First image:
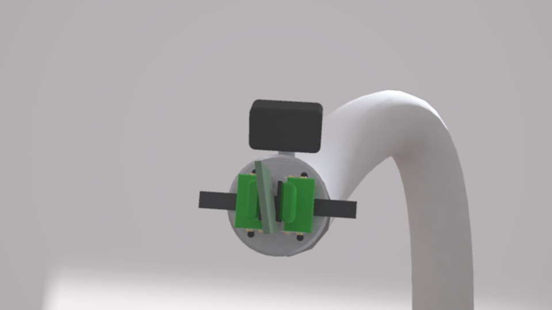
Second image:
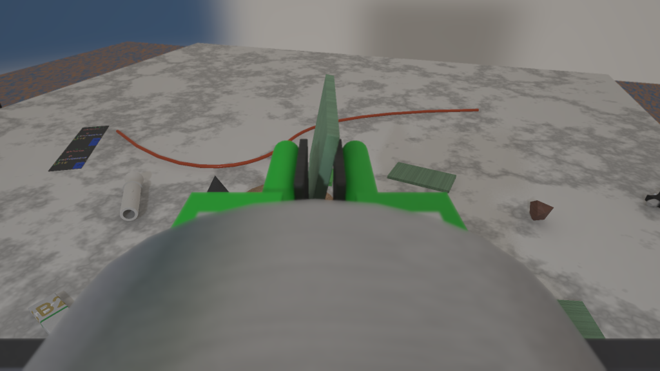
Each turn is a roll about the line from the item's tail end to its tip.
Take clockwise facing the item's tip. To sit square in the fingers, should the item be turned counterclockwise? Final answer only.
No
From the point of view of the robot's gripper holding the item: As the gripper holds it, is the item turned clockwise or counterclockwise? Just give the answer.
Clockwise
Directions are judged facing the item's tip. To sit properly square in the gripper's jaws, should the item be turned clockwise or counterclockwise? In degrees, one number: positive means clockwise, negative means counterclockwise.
11
